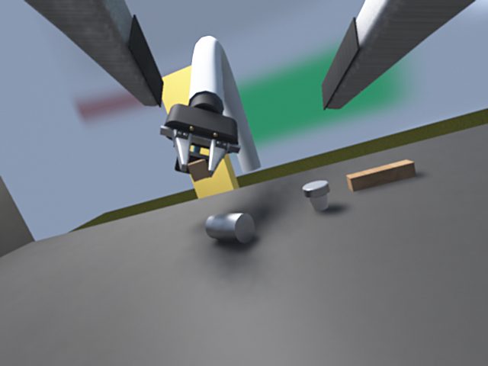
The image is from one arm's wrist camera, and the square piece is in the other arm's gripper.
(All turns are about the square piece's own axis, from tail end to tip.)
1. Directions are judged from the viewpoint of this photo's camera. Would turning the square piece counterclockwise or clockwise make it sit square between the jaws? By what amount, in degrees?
Clockwise, 32°
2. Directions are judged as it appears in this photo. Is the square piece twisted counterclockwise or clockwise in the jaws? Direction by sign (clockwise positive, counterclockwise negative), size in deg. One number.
-32
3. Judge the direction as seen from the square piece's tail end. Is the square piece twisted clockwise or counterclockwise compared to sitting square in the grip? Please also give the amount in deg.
Clockwise, 32°
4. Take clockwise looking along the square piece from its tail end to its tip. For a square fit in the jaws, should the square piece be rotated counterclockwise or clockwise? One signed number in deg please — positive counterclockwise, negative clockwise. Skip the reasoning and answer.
32
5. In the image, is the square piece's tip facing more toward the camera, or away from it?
Toward
